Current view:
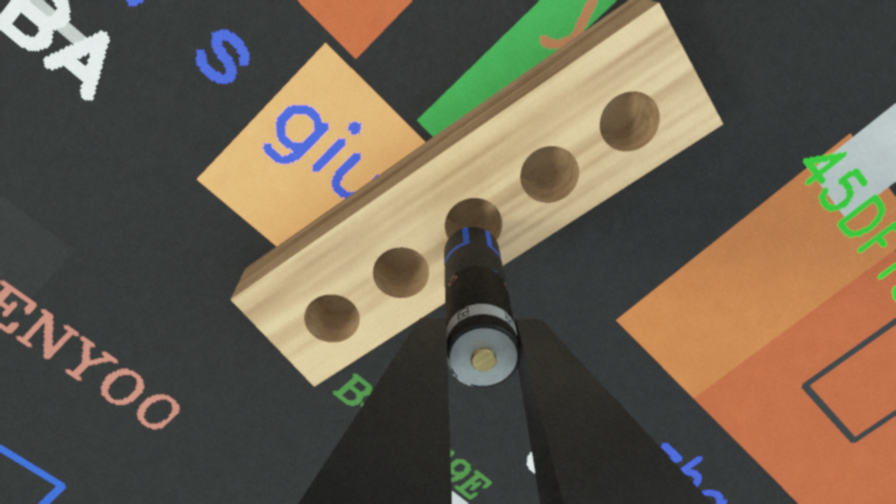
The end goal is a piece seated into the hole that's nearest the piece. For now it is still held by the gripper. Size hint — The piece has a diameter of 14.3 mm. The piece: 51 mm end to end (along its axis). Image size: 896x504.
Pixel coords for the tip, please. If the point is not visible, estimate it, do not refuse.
[471, 251]

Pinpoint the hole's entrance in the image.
[473, 225]

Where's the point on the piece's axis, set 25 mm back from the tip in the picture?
[476, 297]

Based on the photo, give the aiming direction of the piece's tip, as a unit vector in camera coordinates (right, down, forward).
[-0.01, -0.41, 0.91]

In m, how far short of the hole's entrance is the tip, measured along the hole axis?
0.0042 m

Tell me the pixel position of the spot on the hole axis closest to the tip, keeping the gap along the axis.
[475, 231]

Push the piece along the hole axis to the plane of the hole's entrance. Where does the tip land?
[470, 245]

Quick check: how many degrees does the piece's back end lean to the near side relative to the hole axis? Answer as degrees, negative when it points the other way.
0.8

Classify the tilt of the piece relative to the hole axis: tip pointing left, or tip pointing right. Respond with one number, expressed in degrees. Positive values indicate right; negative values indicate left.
2.4

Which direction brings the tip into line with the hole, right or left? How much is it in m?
0.0021 m right

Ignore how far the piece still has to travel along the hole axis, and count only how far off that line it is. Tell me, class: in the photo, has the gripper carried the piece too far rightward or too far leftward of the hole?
It has carried it too far leftward.

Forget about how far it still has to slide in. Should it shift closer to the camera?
Yes

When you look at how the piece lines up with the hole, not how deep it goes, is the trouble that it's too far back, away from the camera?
Yes
